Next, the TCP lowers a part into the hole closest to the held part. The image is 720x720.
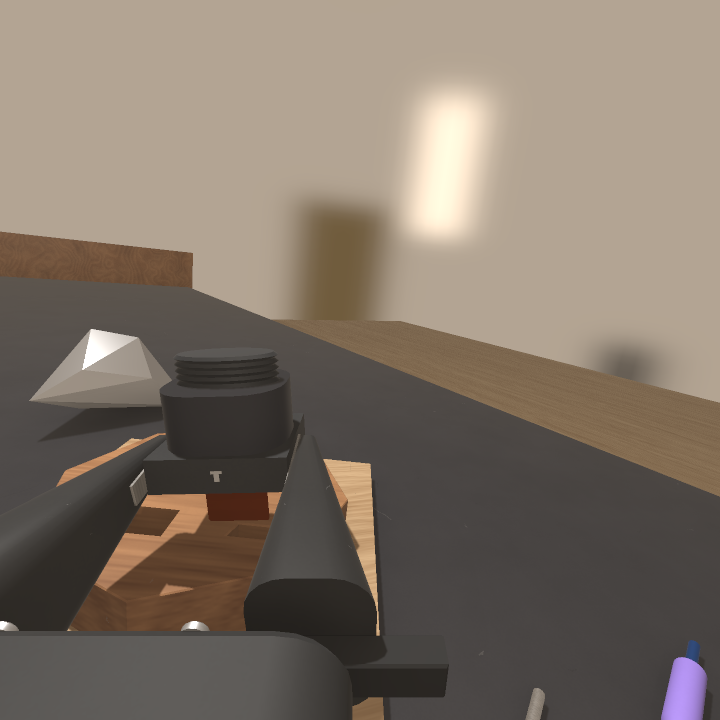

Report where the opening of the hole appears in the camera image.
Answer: [258, 531]
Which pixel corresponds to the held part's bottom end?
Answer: [242, 514]
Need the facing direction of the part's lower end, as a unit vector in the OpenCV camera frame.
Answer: [0.02, 0.97, 0.22]
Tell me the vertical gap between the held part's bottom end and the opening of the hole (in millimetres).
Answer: 10
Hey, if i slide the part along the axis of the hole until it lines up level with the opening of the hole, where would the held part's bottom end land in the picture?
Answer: [241, 537]
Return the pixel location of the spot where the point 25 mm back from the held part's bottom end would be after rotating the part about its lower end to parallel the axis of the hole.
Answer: [245, 456]
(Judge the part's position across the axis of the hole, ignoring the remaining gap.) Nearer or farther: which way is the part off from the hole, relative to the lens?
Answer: Nearer
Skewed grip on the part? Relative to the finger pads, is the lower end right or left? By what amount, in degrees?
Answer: 1.4 degrees right
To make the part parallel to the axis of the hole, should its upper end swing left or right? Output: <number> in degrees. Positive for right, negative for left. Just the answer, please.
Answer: 7.7
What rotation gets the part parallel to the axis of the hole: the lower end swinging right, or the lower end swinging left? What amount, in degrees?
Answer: 7.7 degrees left
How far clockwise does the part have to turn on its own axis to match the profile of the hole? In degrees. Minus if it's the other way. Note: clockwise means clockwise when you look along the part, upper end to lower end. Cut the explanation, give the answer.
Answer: 0.0
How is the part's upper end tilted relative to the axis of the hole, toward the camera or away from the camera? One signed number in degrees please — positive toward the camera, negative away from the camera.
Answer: -2.1
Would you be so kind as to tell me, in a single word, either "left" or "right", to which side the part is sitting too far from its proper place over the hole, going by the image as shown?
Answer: left
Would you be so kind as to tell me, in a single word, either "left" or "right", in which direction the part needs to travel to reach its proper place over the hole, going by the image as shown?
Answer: right
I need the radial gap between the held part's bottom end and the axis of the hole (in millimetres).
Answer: 7
